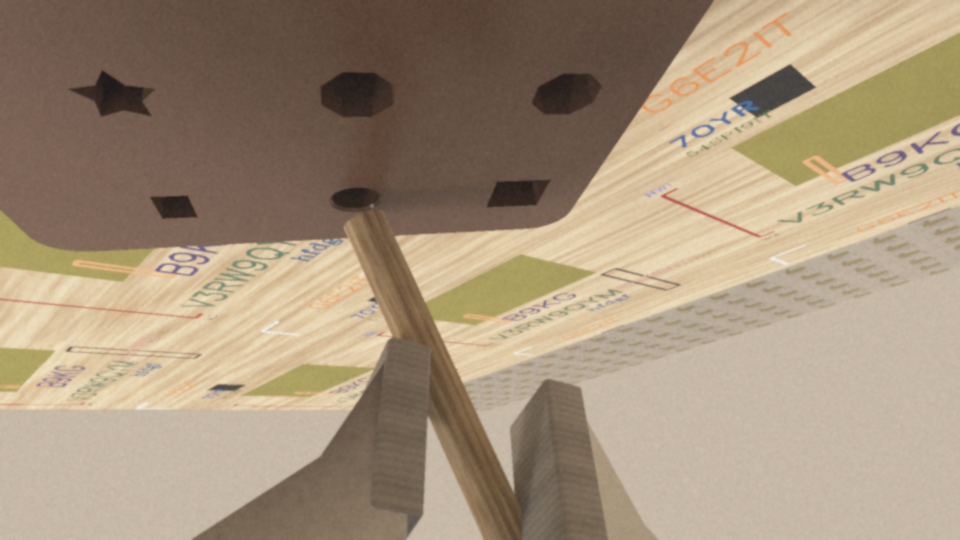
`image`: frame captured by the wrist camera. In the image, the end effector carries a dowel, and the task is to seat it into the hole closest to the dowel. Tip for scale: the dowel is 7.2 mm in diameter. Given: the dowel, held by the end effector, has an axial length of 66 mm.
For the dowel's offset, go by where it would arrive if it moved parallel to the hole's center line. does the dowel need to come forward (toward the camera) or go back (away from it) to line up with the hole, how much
forward, 1.6 mm

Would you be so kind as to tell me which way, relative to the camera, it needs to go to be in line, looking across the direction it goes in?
Toward the camera

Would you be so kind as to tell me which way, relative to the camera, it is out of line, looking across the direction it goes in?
Away from the camera

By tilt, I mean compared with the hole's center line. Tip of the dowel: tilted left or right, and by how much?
Left by 18°

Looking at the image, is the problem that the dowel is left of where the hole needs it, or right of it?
It's right of it.

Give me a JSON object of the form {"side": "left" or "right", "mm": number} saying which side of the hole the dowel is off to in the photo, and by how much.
{"side": "right", "mm": 1.0}

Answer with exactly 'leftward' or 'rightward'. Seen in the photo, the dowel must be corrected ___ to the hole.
leftward

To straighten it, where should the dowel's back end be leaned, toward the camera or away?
It should be leaned toward the camera.

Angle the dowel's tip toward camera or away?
away
